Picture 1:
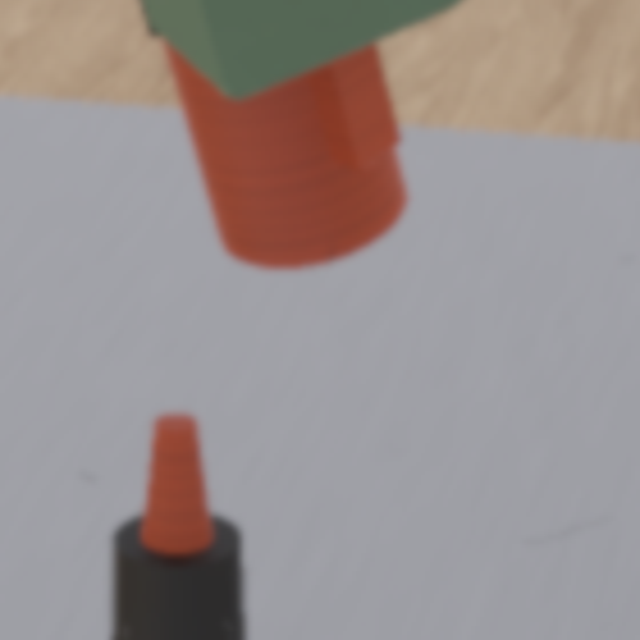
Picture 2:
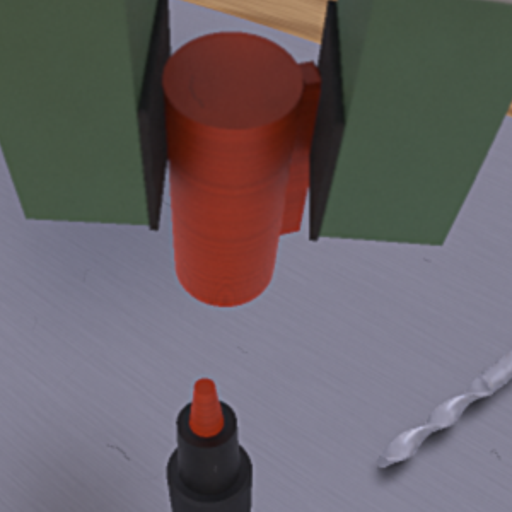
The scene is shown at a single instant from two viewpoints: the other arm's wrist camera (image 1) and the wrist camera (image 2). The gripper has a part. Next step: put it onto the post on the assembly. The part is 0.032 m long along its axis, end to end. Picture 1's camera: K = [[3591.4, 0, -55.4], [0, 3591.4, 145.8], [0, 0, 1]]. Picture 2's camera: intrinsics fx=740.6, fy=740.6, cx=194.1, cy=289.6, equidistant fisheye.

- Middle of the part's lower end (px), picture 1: (314, 218)
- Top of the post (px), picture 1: (175, 421)
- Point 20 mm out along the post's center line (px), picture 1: (171, 130)
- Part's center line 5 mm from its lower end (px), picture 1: (295, 152)
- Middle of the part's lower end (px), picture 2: (224, 264)
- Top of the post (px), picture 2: (204, 386)
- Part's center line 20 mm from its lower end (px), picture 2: (229, 163)
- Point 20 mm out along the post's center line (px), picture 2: (198, 275)
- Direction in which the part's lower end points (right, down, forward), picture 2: [0.01, 0.48, 0.88]
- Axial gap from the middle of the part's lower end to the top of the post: 1.4 cm
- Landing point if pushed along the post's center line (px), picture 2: (226, 336)
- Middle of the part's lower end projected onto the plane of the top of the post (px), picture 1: (314, 413)

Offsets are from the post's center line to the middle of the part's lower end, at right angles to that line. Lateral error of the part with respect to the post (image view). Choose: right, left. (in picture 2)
Right

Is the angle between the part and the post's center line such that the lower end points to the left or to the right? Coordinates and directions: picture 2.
Left

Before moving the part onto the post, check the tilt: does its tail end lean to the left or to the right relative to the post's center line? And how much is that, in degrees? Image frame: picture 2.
Right, 1.7 degrees

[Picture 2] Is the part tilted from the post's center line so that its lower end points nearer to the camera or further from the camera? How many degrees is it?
Further, 16.2 degrees

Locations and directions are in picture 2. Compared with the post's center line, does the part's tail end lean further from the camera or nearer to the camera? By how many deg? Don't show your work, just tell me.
Nearer, 16.2 degrees

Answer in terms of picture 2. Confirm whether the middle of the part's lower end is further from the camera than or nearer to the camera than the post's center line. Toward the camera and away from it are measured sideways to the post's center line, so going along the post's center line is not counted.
Further

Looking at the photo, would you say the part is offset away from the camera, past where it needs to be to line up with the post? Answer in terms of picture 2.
Yes
